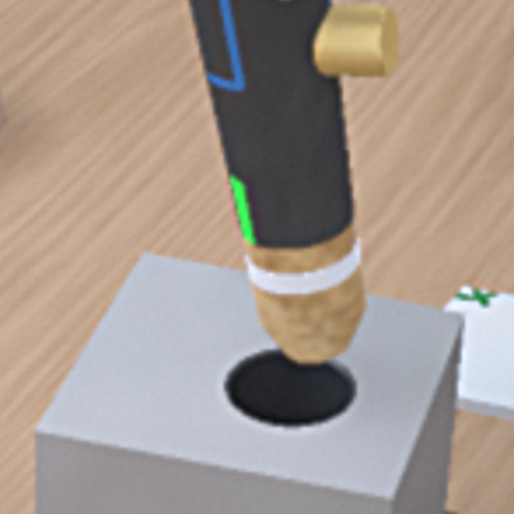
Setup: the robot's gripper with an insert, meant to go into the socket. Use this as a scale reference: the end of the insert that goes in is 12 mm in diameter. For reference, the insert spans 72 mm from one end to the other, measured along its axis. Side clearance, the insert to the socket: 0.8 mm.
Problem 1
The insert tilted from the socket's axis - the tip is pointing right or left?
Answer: right

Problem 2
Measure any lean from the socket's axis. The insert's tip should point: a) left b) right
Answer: a

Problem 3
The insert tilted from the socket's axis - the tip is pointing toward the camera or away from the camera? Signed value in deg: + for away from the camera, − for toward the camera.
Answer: -2.6

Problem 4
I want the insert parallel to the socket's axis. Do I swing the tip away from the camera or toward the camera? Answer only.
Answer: away

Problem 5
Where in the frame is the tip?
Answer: (318,343)

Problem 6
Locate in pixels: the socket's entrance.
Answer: (290,387)

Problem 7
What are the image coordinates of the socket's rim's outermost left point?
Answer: (228,384)

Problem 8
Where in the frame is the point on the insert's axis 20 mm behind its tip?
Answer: (292,189)

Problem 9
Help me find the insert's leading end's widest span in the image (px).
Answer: 69

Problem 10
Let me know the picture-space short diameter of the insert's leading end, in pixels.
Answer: 37

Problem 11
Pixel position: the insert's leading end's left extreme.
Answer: (284,346)

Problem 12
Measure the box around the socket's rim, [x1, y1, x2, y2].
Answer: [229, 350, 352, 424]

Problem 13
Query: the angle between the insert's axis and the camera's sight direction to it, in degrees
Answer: 56.9

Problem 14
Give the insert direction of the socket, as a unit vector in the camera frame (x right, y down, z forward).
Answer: [-0.15, 0.86, 0.50]

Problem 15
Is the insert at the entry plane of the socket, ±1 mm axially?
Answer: no

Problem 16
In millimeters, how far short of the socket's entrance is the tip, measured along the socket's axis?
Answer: 5.8 mm

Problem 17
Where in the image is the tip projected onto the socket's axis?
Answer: (293,345)

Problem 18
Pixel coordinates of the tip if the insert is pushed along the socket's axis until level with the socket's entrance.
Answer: (315,384)
